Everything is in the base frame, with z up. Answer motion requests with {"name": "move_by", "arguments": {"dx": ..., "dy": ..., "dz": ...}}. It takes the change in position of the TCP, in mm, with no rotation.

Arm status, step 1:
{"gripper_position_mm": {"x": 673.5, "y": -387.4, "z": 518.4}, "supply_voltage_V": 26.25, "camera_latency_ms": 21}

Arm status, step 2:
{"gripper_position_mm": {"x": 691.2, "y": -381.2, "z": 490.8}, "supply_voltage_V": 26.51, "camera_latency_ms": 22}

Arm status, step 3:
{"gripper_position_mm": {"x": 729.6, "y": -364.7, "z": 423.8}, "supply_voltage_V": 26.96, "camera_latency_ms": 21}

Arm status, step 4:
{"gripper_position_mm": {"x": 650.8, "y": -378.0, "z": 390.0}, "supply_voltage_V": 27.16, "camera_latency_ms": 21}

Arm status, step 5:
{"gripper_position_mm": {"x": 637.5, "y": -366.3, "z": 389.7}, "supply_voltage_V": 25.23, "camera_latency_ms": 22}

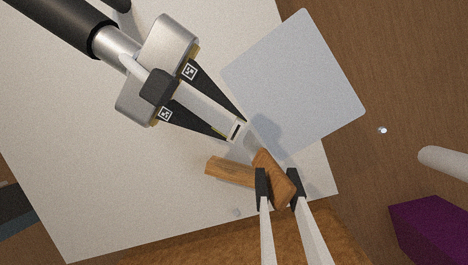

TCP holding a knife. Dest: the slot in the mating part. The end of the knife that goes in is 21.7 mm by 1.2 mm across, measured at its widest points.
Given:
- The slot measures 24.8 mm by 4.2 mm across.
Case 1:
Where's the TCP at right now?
{"x": 637.5, "y": -366.3, "z": 389.7}
